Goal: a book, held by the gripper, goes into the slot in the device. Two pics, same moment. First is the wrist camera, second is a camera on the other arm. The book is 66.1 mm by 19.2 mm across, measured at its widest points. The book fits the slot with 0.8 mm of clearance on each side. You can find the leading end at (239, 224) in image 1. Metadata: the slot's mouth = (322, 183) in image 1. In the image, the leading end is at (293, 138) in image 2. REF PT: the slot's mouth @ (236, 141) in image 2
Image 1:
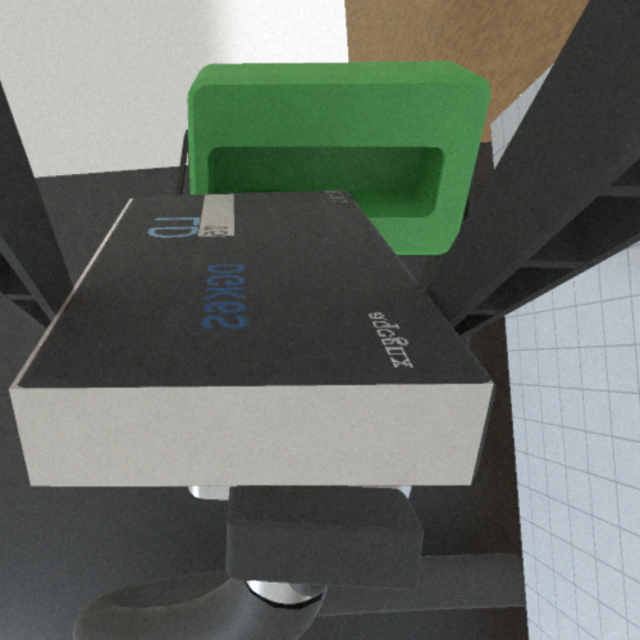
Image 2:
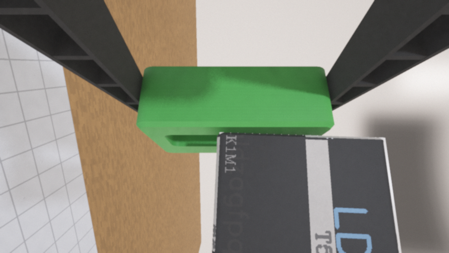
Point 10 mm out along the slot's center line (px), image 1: (325, 194)
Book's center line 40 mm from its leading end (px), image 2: (297, 239)
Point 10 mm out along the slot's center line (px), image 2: (237, 161)
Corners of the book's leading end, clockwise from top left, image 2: (218, 132), (383, 137), (358, 144), (220, 139)
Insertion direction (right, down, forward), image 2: [0.00, -0.94, 0.33]
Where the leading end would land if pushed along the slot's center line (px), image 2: (293, 133)
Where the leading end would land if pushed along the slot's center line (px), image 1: (240, 221)
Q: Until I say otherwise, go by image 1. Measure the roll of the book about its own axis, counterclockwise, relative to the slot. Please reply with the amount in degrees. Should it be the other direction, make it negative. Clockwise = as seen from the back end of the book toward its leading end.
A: 1.4
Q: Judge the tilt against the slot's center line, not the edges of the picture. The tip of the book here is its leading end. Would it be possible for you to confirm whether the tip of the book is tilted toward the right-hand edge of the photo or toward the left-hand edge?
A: It is tilted toward the left-hand edge.
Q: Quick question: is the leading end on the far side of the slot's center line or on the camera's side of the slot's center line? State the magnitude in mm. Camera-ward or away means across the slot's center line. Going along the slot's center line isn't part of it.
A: Far side, 9 mm
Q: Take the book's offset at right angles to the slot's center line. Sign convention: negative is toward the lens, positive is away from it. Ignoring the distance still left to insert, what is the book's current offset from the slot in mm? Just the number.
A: 9
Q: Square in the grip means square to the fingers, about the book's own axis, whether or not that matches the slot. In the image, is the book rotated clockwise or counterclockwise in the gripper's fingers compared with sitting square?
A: counterclockwise
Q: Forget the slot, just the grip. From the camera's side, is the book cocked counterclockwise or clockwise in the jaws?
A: counterclockwise
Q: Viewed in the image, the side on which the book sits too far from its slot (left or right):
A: Left
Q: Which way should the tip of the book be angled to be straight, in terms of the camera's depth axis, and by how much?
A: Toward the camera, 5.3°
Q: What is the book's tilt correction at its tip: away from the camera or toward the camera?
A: The tip needs 5.3° toward the camera.
